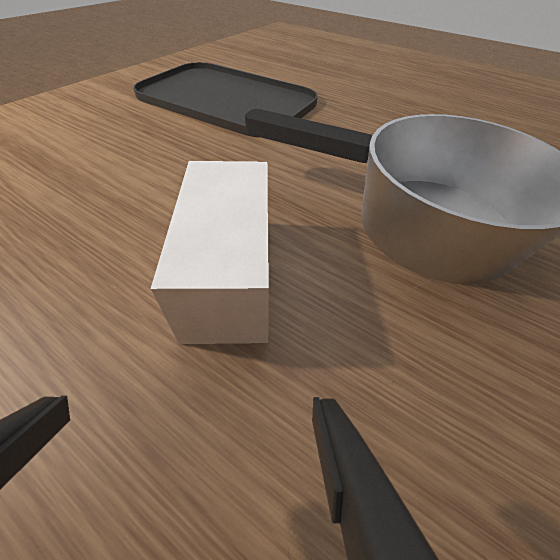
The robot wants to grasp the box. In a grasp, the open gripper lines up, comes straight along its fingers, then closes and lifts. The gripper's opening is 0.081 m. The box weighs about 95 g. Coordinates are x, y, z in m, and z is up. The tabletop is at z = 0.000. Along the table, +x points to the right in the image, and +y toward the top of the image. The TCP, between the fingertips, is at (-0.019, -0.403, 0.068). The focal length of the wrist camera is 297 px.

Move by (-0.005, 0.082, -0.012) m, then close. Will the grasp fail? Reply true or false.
false
